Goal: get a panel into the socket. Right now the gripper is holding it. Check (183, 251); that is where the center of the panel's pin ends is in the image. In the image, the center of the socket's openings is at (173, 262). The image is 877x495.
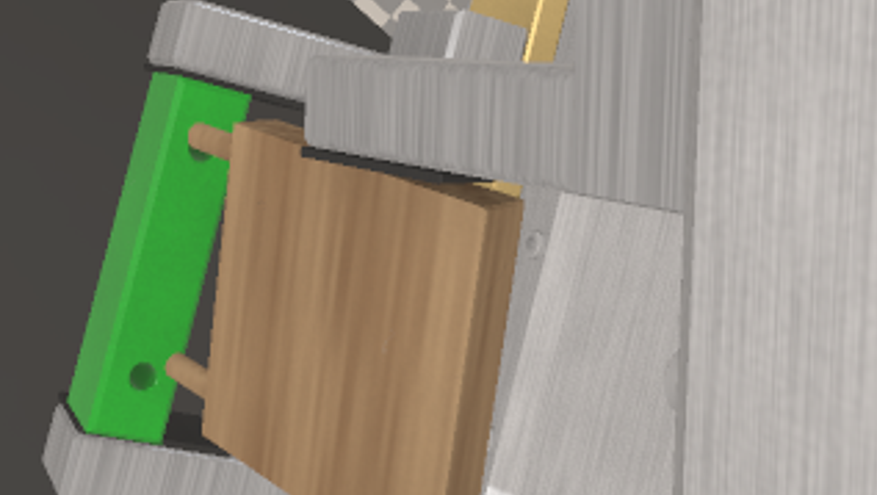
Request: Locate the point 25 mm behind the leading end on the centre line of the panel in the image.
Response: (295, 306)

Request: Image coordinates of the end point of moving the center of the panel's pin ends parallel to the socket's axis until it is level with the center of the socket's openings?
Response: (177, 246)

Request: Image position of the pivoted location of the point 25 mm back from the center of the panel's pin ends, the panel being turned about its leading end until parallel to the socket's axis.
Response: (238, 287)

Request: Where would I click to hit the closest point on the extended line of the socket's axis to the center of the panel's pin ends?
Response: (179, 266)

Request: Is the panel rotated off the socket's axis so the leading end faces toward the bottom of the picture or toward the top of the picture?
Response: Up

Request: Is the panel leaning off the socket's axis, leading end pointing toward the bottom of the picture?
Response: No

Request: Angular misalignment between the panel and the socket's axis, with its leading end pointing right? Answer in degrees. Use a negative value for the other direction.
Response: -21.5

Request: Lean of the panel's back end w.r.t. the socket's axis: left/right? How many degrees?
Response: Right, 21.5°

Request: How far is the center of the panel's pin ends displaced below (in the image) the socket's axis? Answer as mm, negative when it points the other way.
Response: -2.5

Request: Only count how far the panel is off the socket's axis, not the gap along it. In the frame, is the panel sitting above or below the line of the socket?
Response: Above

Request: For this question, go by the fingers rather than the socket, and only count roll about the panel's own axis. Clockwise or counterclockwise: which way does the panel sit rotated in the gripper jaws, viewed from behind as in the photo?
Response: Counterclockwise

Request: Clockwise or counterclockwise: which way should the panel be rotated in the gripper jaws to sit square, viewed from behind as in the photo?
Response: Clockwise

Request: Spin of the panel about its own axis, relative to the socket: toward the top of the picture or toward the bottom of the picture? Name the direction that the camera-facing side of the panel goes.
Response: Down

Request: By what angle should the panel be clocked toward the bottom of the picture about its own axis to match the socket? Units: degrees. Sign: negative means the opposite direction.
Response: -13.8

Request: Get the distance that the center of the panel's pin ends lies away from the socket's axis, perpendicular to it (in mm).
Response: 2.6 mm
